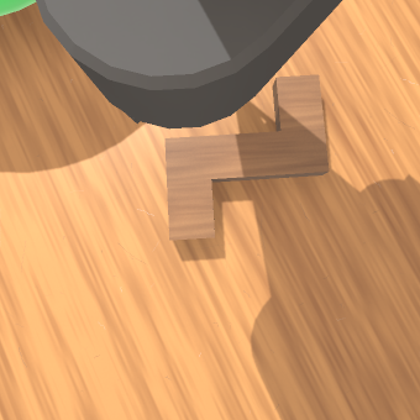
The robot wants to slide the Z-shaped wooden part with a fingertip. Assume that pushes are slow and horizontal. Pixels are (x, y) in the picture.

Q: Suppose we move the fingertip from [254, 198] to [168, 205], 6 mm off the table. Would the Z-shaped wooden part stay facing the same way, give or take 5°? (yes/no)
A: no
